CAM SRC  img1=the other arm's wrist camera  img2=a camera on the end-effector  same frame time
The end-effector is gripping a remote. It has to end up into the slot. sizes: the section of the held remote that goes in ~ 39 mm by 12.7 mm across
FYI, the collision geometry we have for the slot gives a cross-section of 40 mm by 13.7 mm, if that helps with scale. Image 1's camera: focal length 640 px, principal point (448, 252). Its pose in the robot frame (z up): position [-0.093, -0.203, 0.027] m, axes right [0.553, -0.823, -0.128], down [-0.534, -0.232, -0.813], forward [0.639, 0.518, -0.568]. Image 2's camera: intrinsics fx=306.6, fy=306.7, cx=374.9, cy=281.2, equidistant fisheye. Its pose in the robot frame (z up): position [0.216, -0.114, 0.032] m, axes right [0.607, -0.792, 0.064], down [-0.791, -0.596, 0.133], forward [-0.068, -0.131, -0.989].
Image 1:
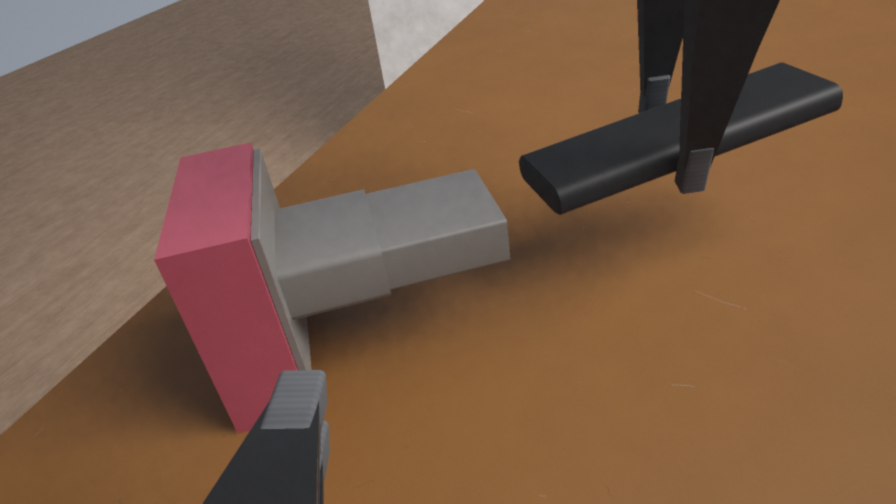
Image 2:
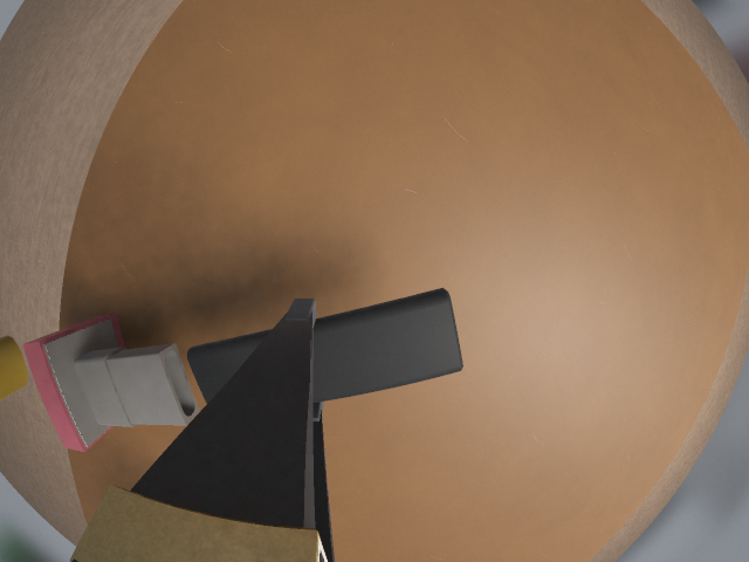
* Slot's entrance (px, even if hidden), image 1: (491, 212)
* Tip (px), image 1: (537, 185)
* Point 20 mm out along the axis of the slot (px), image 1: (538, 201)
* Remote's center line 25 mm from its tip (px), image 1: (592, 164)
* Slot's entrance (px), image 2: (180, 384)
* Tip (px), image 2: (203, 381)
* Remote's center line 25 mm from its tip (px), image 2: (240, 375)
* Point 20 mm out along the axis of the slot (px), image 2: (207, 382)
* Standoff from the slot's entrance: 20.9 mm
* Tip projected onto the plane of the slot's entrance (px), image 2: (173, 383)
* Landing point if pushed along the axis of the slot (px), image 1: (488, 196)

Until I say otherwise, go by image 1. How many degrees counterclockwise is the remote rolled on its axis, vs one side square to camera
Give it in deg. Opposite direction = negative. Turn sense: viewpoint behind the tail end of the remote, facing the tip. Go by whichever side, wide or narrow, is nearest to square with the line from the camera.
34

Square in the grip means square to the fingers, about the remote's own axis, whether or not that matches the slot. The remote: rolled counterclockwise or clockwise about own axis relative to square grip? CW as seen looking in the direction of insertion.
Clockwise

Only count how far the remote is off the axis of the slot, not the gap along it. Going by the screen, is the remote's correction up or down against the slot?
The correction is down on the screen.

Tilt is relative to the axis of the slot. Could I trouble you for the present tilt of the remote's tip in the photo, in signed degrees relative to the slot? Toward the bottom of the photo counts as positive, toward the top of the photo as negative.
+7°

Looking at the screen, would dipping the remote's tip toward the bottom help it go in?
No

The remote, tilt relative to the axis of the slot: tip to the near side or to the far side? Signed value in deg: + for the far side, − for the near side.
-1

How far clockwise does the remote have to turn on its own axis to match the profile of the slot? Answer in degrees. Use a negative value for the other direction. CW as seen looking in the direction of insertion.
1

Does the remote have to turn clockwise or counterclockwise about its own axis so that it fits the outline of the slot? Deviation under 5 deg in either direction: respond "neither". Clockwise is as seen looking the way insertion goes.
neither
